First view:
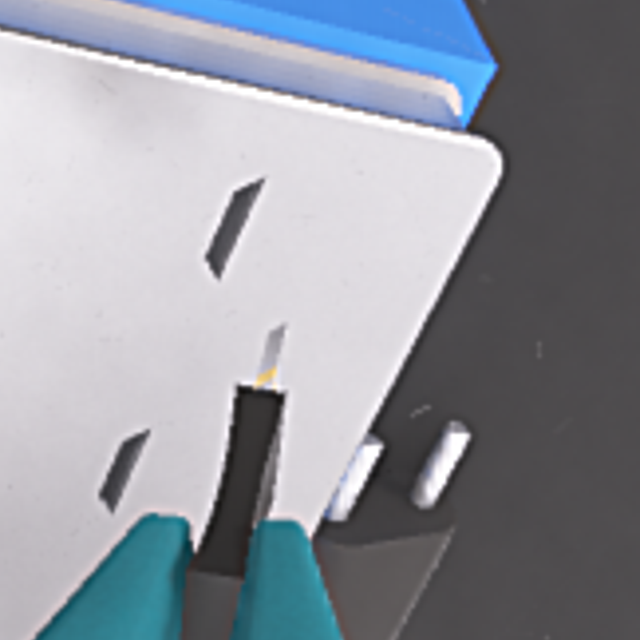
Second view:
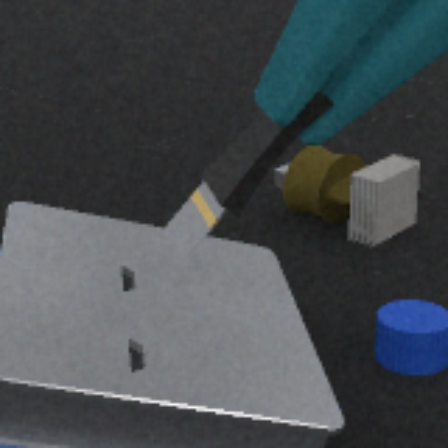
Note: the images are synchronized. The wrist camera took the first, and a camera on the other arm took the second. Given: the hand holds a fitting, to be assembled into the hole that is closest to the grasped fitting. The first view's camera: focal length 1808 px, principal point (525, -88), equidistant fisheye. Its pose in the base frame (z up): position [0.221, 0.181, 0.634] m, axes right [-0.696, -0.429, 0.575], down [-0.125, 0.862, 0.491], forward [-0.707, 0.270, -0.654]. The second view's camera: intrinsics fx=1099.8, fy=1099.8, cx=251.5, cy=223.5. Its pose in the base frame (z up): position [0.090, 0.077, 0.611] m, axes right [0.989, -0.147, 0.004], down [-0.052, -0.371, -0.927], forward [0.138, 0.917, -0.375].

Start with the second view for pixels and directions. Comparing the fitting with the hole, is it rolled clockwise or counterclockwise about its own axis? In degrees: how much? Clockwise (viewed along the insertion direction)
counterclockwise, 16 degrees

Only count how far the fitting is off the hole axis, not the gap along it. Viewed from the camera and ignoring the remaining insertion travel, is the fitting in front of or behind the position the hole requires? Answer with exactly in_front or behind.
behind

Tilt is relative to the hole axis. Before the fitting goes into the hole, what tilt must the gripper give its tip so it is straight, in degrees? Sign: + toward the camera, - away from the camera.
-4°

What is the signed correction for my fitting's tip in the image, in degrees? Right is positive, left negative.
25°

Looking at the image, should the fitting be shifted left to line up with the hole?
Yes

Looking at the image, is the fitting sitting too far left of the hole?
No
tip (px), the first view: (272, 368)
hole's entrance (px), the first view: (230, 227)
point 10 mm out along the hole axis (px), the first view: (253, 280)
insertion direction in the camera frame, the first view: [-0.38, -0.44, 0.81]
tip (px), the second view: (174, 247)
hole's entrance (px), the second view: (136, 355)
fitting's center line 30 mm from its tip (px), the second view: (269, 135)
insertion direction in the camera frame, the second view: [-0.25, 0.91, 0.33]
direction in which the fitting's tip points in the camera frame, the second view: [-0.64, 0.74, 0.21]
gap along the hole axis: 25.3 mm
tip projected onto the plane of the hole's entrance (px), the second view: (147, 356)
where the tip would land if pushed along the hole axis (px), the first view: (212, 226)

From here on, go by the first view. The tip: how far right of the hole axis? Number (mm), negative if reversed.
-1.9

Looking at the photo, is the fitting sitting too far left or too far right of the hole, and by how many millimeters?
Too far left, 1.9 mm
